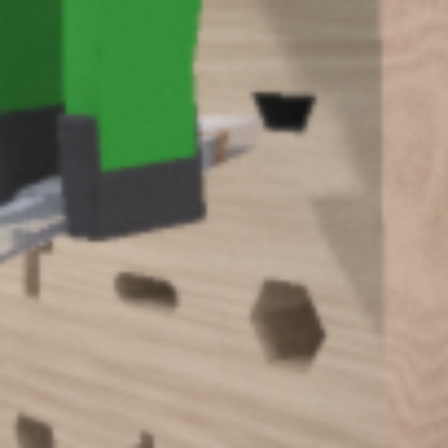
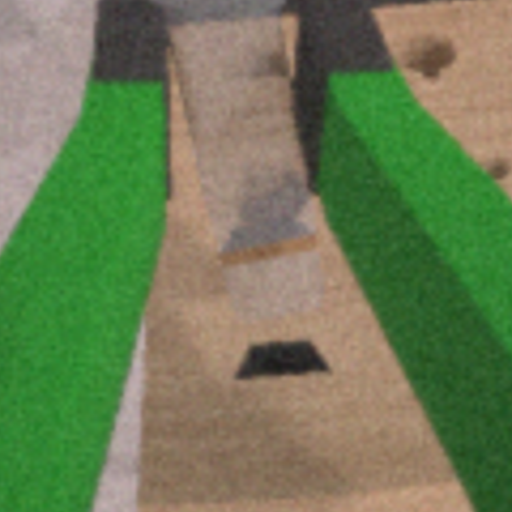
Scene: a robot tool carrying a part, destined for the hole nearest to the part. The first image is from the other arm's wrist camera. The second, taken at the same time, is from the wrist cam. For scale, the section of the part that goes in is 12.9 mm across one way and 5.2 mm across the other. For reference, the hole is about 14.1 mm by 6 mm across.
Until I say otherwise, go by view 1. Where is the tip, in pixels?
(241, 128)
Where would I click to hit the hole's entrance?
(283, 112)
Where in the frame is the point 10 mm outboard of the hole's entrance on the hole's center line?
(242, 116)
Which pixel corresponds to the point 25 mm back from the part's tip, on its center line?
(144, 171)
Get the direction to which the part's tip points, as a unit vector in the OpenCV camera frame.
[0.68, -0.20, 0.70]
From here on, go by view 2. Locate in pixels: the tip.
(280, 306)
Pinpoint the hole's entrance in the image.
(281, 358)
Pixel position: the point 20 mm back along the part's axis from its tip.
(258, 194)
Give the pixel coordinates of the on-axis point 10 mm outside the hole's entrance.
(280, 318)
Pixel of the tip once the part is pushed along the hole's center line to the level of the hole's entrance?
(280, 348)
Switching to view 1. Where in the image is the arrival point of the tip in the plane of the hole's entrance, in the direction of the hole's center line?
(283, 124)
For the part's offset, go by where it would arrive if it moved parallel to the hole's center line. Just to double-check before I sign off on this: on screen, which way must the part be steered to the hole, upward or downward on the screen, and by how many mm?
Upward, 1.9 mm
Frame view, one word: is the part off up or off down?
down
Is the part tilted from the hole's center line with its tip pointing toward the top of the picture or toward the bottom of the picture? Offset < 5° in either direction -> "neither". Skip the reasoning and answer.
up
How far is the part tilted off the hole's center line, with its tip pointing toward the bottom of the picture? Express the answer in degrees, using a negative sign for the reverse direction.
-11
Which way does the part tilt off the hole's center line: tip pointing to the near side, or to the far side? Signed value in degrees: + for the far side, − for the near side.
5
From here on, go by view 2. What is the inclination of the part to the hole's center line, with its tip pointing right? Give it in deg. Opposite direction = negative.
7
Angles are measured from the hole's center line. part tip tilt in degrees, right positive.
7
